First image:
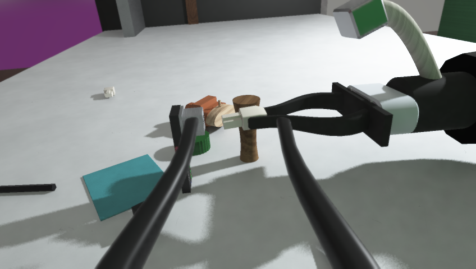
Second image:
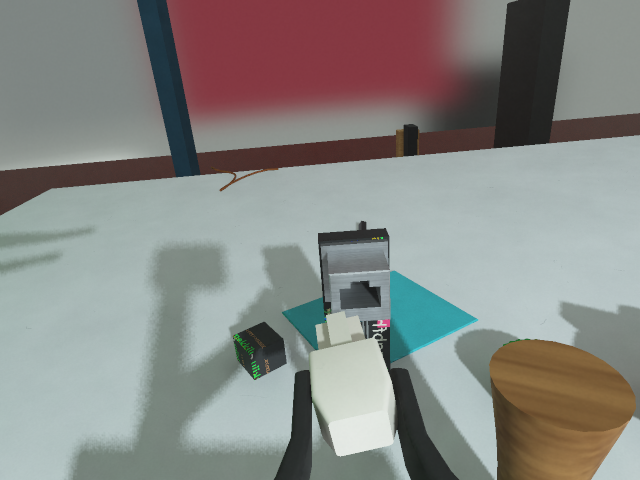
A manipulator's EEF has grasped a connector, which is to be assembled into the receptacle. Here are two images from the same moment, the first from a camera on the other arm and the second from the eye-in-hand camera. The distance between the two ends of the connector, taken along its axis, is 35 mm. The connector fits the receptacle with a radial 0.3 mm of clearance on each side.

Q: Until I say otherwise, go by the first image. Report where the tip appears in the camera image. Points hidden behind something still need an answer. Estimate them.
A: (222, 122)
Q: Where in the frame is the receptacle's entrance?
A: (203, 120)
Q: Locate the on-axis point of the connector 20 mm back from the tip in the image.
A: (247, 118)
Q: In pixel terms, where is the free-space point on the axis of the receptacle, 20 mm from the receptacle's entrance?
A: (228, 118)
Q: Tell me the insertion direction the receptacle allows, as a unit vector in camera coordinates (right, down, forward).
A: [-0.99, 0.10, -0.06]
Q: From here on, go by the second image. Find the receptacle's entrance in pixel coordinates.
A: (360, 298)
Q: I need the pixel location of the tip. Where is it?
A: (339, 329)
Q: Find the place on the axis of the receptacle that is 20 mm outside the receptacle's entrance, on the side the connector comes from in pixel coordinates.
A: (368, 339)
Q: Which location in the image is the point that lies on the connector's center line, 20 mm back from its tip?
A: (349, 379)
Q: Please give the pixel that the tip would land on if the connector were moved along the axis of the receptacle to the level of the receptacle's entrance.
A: (336, 299)
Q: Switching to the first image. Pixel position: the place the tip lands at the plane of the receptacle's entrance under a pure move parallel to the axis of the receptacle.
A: (203, 124)
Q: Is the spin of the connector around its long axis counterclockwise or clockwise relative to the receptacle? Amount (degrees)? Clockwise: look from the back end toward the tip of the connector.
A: counterclockwise, 7.8°
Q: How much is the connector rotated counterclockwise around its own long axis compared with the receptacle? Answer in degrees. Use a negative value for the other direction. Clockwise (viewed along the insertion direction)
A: 7.8
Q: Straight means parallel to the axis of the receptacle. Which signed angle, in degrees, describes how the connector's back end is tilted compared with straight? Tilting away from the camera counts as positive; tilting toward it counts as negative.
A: +2.4°
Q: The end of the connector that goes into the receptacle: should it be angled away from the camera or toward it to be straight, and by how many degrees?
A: Away from the camera, 2.4°
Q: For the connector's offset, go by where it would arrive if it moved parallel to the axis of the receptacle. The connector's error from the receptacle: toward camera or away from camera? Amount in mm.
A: Toward camera, 6.7 mm.
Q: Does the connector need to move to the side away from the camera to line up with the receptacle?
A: Yes
